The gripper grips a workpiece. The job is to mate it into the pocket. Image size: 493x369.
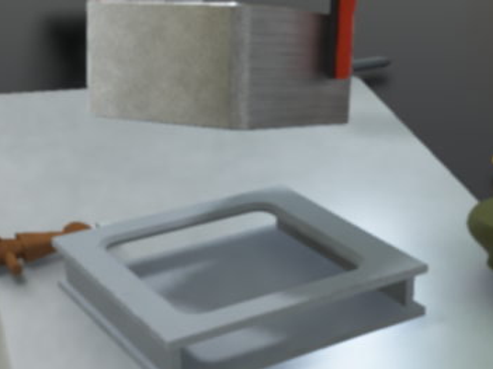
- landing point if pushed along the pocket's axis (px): (226, 233)
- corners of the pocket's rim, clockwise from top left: (99, 241), (263, 201), (366, 262), (187, 314)
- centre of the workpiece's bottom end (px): (221, 120)
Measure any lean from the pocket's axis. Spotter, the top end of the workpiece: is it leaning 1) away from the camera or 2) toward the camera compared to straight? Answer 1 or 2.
1
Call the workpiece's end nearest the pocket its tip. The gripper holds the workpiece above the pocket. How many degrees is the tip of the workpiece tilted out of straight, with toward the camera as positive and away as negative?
+13°
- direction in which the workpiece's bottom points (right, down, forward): [-0.05, 0.96, 0.26]
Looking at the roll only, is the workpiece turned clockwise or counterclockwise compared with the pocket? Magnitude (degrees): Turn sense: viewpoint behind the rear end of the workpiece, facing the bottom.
counterclockwise, 23°
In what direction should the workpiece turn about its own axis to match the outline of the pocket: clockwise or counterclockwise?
clockwise
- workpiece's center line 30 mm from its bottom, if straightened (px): (216, 17)
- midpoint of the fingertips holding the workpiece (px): (220, 73)
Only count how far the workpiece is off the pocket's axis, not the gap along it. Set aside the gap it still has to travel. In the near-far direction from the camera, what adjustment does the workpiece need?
Move it nearer the camera.
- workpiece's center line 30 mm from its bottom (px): (223, 15)
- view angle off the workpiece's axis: 86°
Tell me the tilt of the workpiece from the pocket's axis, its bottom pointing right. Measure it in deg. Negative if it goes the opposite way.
-4
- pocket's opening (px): (229, 251)
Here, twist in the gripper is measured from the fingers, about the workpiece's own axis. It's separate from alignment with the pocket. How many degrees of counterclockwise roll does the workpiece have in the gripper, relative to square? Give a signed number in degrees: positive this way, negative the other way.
-23
